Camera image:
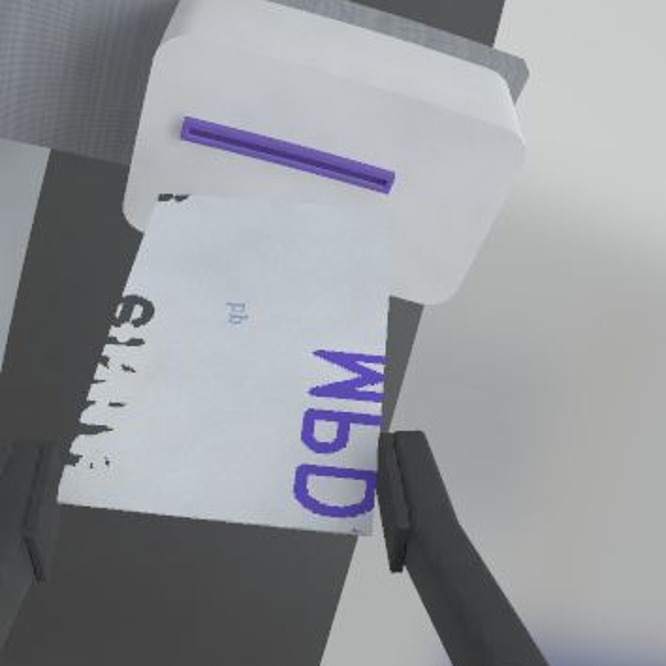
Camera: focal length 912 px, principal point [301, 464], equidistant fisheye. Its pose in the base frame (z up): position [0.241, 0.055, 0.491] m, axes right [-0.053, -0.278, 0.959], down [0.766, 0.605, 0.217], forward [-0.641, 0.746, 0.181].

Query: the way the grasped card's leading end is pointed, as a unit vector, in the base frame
[-1.00, -0.07, 0.04]
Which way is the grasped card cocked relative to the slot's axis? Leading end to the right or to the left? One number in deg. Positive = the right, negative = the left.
3
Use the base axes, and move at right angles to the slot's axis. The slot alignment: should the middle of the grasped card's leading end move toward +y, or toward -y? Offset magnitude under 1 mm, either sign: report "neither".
+y
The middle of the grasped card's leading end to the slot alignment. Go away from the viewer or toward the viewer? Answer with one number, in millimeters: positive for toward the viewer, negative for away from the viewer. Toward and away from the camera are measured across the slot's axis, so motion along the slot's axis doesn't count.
-11.1
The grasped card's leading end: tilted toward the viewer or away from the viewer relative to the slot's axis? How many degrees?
4° toward
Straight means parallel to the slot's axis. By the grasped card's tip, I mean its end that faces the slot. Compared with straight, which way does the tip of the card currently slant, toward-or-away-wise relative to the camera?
Toward the camera
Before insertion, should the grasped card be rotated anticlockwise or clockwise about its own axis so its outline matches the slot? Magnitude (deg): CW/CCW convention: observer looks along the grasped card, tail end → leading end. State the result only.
15° clockwise
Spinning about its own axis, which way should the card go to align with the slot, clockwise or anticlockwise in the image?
It should go clockwise.
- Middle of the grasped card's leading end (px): [275, 201]
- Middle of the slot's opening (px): [288, 157]
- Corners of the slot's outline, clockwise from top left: [191, 129], [384, 181], [381, 186], [190, 135]
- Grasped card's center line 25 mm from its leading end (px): [260, 273]
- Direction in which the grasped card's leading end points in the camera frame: [0.11, -0.80, 0.59]
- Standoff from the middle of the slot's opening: 38.9 mm
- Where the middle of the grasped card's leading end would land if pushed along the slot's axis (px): [286, 121]
